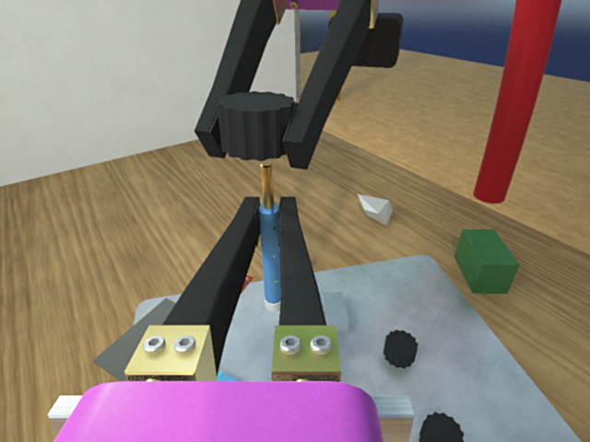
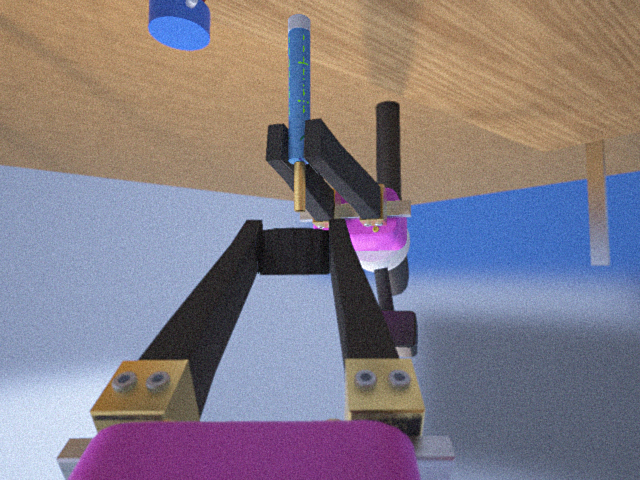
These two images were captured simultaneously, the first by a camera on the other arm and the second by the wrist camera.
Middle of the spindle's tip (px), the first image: (266, 163)
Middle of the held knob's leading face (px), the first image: (258, 146)
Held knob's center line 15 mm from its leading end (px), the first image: (257, 114)
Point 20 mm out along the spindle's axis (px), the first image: (264, 123)
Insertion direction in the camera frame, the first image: [0.00, 0.83, 0.55]
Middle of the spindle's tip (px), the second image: (299, 212)
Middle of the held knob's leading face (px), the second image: (294, 231)
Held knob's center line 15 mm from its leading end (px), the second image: (295, 262)
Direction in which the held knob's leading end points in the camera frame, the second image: [-0.01, -0.99, 0.11]
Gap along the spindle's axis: 9.5 mm
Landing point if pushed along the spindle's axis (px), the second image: (294, 212)
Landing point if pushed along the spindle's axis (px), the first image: (259, 164)

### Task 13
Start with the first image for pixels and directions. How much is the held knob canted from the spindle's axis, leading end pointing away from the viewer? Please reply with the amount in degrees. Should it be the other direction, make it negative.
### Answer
-1
